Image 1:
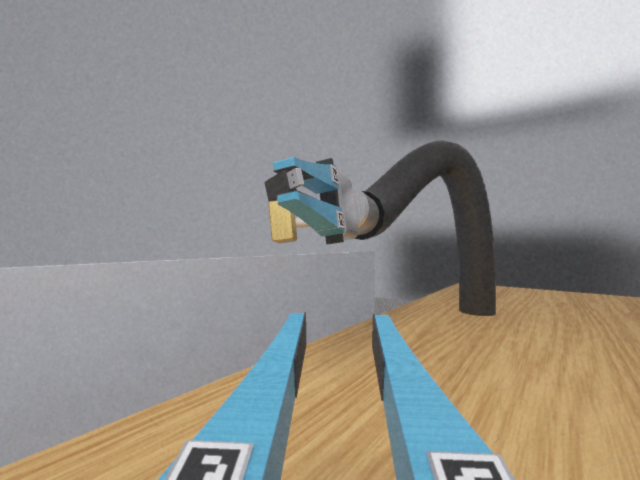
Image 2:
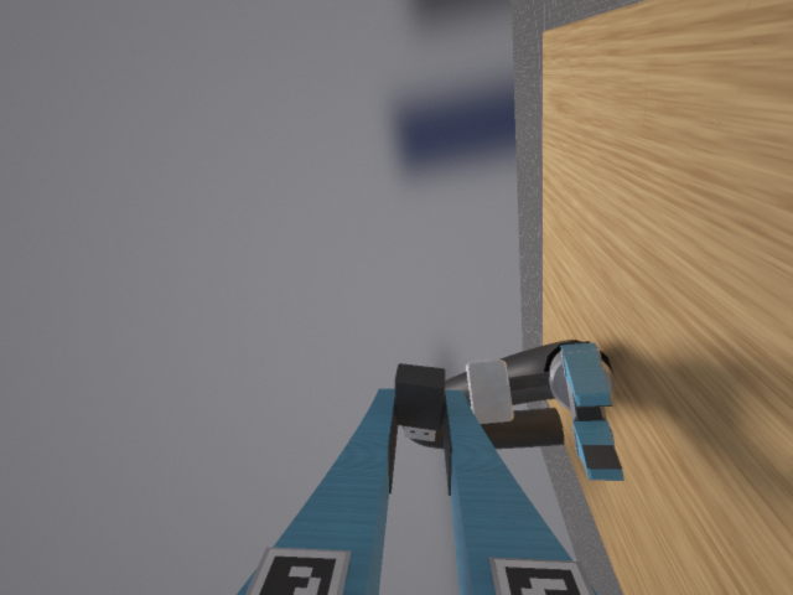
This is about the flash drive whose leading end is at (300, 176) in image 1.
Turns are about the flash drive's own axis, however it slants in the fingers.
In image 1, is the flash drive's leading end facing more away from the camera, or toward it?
toward

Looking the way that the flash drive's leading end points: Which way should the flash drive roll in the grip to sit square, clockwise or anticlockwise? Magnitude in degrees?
7 degrees anticlockwise
